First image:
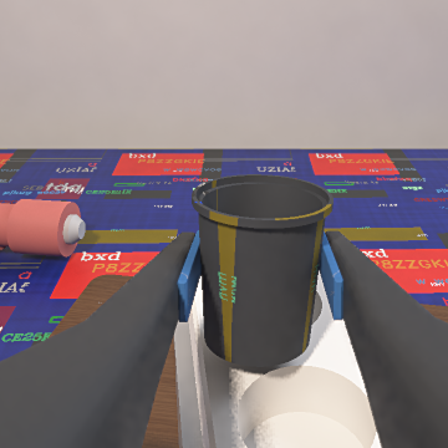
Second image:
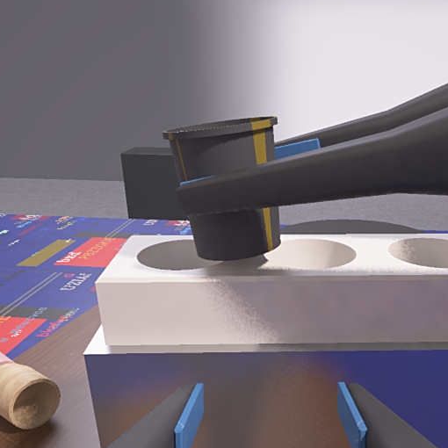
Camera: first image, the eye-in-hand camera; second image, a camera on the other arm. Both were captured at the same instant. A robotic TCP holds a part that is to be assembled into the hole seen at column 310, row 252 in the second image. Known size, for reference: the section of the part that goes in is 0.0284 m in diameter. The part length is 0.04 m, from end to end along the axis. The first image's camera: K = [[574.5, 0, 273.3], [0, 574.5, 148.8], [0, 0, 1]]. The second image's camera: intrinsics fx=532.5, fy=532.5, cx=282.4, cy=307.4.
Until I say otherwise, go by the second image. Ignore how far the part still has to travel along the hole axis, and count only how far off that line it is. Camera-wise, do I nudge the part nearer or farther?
farther

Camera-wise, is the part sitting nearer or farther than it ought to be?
nearer

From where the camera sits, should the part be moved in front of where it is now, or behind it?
behind

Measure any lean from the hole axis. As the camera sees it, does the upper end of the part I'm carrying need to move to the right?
Yes

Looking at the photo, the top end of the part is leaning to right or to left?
left

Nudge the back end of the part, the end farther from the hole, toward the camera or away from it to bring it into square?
Toward the camera

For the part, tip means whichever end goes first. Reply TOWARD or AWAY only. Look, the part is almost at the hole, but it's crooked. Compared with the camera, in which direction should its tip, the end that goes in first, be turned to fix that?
AWAY

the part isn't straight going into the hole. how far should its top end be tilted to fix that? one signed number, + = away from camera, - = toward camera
-3°

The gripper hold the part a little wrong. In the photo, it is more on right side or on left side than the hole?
Left side
